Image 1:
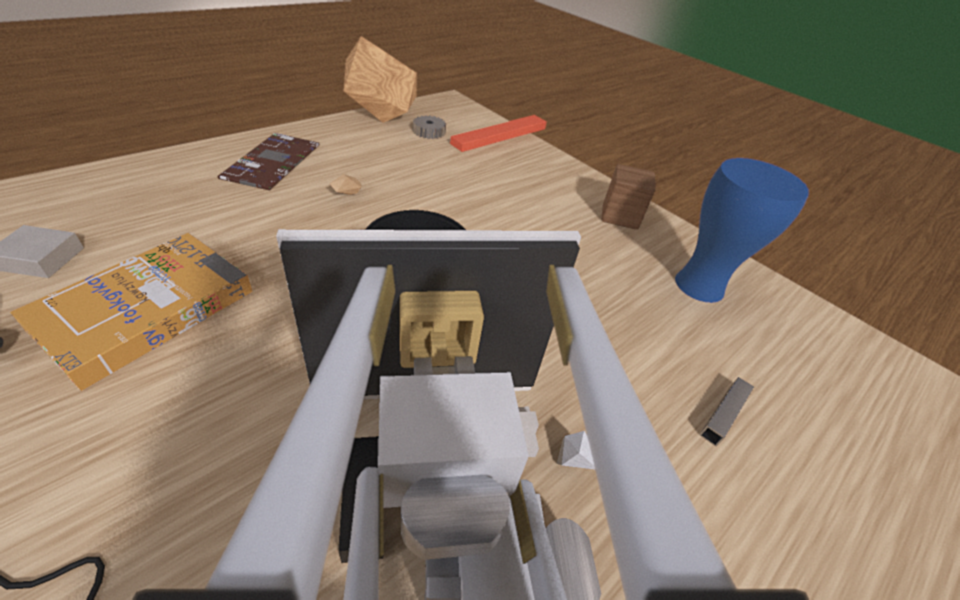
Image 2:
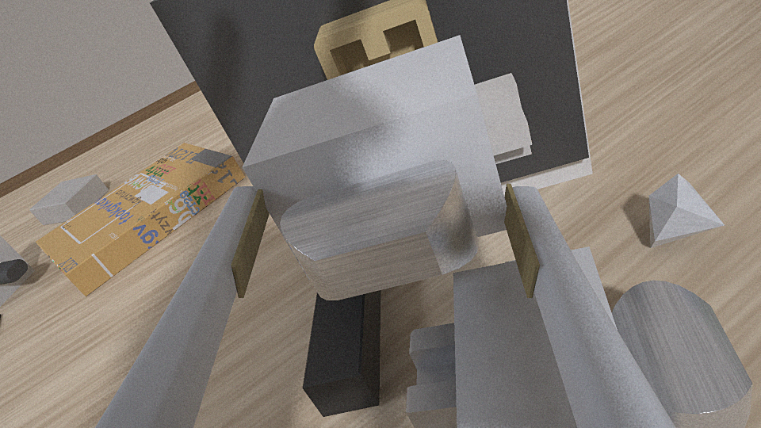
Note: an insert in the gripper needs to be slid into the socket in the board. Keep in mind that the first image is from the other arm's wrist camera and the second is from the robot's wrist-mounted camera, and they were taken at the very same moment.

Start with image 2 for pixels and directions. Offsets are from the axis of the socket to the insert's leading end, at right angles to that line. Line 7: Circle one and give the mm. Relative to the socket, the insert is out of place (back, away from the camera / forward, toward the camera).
Back, away from the camera, 2.1 mm
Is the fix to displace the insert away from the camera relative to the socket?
No
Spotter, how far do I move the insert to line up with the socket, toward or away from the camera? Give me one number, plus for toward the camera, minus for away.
+2.1 mm
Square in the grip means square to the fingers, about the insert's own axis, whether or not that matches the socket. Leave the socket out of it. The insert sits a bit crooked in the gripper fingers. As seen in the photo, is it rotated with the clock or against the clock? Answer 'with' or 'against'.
against
